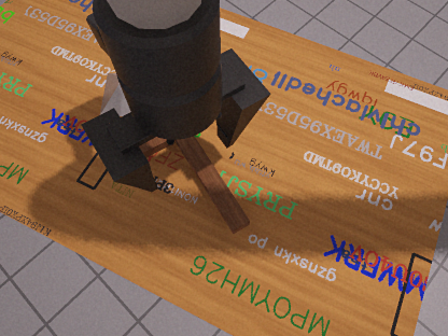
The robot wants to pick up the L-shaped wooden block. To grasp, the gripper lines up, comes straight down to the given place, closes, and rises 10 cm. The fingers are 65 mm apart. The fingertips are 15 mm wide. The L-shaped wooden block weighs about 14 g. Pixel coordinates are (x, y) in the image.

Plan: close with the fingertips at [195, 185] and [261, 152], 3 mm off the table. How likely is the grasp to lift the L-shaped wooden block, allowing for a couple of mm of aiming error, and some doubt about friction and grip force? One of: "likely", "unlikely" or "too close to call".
likely
